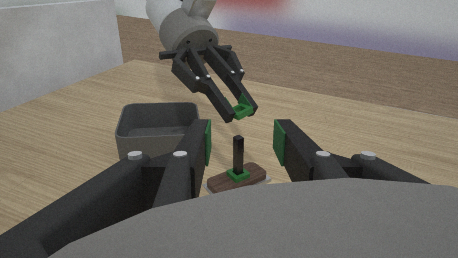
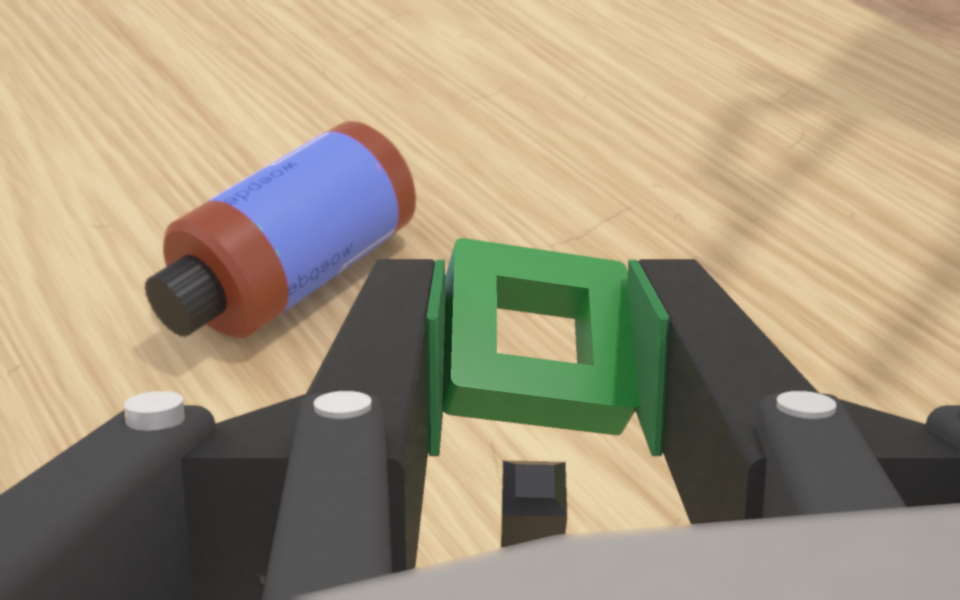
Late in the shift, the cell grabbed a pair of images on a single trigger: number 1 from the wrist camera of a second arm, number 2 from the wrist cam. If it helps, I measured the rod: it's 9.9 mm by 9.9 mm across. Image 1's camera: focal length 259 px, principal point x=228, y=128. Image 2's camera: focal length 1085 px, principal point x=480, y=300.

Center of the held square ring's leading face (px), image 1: x=240, y=114
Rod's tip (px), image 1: x=238, y=135
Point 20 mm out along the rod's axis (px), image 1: x=238, y=121
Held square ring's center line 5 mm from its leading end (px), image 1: x=239, y=110
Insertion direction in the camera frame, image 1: [0.00, 0.90, 0.43]
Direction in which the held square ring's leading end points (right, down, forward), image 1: [0.21, 0.85, 0.48]
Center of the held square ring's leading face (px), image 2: x=531, y=350
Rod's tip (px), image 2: x=535, y=480
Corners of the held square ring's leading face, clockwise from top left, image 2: x=445, y=269, x=611, y=292, x=623, y=437, x=440, y=415
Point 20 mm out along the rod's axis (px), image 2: x=540, y=400
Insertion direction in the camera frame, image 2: [0.00, 0.68, 0.74]
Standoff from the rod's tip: 29.7 mm
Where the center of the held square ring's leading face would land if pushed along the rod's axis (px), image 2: x=524, y=474
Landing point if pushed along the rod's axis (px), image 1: x=240, y=135
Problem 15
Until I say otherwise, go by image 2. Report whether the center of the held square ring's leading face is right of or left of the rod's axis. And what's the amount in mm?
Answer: Left, 1.7 mm
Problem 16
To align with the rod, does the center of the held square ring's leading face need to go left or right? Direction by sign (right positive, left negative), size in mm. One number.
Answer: +1.7
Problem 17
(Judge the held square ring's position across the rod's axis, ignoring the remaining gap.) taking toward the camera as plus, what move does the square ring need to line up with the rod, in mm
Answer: +0.9 mm
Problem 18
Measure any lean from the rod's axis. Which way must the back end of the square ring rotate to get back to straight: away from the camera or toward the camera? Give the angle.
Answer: Away from the camera, 2.9°
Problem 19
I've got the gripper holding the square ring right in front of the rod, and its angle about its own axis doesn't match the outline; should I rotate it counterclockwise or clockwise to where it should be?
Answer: Rotate it 1.5° clockwise.
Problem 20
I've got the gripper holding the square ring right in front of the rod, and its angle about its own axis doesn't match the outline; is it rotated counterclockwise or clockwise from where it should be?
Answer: It's rotated 1.5° counterclockwise from where it should be.
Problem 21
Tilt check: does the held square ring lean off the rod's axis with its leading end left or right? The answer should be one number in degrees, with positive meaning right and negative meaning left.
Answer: -12.3
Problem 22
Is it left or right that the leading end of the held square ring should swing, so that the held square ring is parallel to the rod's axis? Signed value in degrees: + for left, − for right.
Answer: -12.3
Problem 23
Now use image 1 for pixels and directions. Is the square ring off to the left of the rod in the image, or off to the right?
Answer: It's off to the right.
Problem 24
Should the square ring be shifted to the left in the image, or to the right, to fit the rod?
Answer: It should be shifted to the left.
